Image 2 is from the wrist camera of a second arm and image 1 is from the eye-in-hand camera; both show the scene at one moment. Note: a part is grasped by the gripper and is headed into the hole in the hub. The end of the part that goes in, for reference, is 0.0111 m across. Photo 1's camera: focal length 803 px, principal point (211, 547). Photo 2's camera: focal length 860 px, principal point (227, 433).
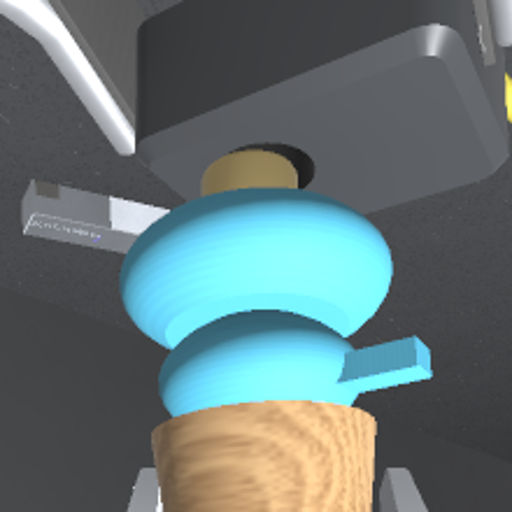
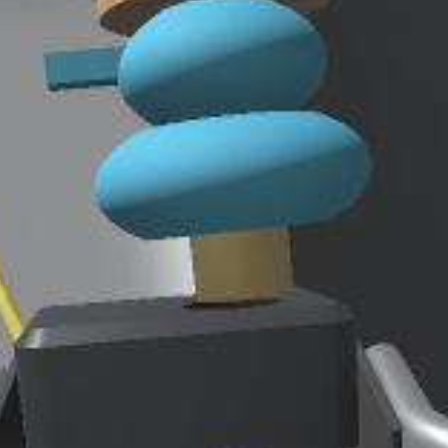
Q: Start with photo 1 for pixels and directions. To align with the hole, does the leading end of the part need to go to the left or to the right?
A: Right
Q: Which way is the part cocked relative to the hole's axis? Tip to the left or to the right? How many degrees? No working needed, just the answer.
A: Left, 3°
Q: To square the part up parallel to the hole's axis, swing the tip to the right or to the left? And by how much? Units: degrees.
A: Right, 3°
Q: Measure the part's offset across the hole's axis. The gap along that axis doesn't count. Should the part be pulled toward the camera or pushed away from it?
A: pushed
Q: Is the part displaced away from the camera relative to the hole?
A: No
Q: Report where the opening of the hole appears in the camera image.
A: (264, 173)
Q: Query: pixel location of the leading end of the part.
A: (249, 177)
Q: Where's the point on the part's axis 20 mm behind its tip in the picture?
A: (257, 345)
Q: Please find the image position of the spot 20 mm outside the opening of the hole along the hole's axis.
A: (266, 339)
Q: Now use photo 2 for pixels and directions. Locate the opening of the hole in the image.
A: (232, 303)
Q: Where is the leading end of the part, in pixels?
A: (244, 295)
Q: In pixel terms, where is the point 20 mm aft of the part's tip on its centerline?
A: (225, 112)
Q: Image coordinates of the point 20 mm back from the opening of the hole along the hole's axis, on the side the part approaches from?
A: (220, 122)
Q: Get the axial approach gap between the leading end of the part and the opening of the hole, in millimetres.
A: 0.9 mm
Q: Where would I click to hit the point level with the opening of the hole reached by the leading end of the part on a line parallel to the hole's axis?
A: (245, 303)
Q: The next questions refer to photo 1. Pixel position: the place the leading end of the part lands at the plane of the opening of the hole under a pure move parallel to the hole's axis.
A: (248, 170)
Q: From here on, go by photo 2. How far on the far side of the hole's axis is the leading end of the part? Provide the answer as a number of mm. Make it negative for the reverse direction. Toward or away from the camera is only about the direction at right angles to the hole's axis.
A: -1.3
